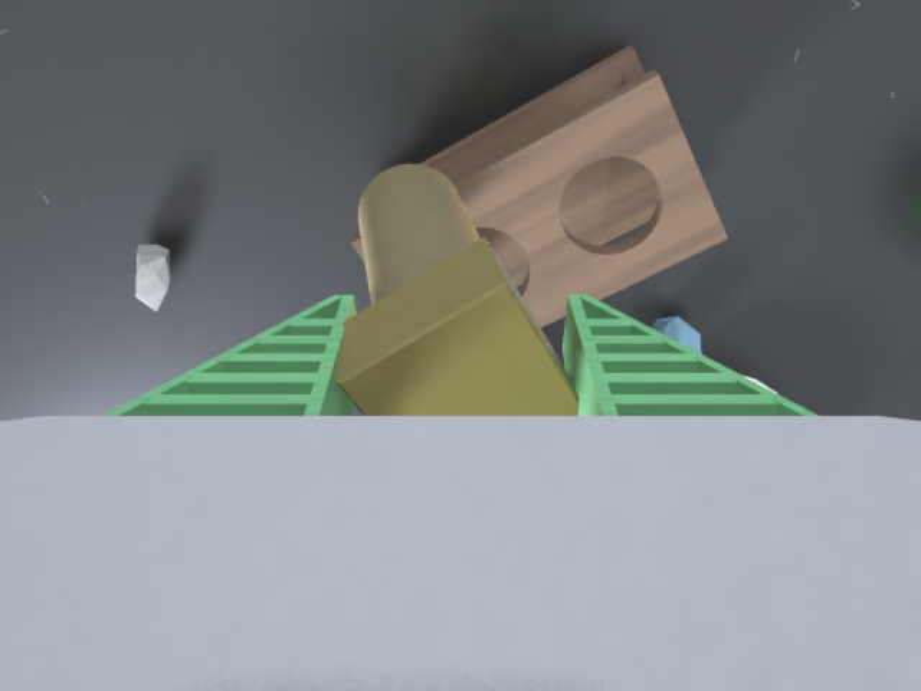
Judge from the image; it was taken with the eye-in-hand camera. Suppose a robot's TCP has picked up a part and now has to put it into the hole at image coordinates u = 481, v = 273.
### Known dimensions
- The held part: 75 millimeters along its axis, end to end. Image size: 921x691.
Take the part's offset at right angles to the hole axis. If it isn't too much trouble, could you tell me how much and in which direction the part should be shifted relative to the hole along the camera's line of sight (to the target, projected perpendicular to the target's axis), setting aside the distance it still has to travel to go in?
17 mm away from the camera
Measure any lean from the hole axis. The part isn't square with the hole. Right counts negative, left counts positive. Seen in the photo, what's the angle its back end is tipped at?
-10.2°
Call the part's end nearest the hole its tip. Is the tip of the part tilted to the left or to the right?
The tip is tilted to the left.
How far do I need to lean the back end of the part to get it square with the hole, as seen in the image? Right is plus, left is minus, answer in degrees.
-10.2°
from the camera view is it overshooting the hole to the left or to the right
to the left
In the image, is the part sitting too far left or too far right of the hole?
Left
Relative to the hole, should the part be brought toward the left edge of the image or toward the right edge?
It should be brought toward the right edge.
